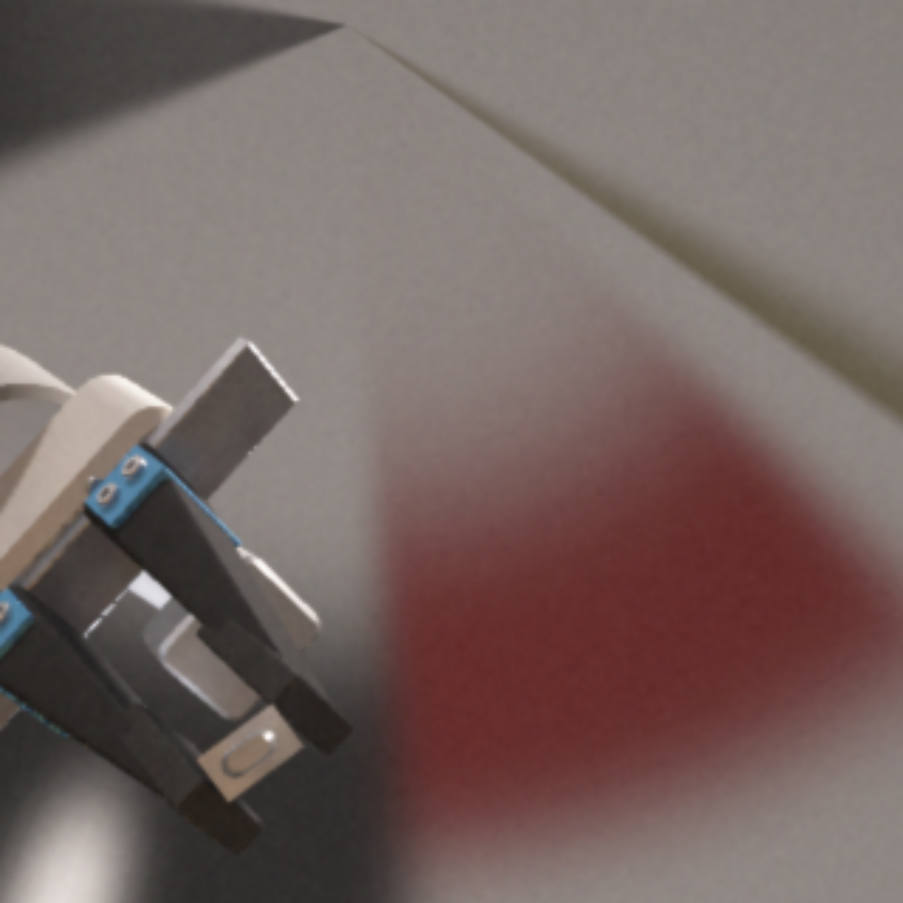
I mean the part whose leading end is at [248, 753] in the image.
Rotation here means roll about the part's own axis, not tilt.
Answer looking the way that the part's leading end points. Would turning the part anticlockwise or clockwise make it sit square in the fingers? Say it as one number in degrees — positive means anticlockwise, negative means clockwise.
-11
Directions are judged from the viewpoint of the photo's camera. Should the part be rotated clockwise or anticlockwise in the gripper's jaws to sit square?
anticlockwise
